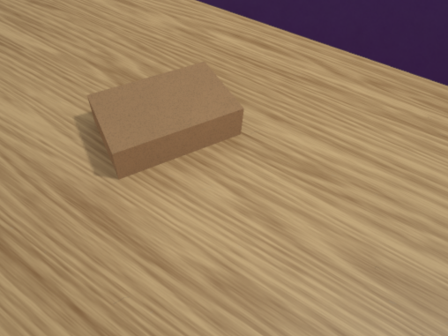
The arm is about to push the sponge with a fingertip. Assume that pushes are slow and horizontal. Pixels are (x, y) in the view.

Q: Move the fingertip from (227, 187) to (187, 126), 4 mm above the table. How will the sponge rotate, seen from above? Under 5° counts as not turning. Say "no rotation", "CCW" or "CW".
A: CCW
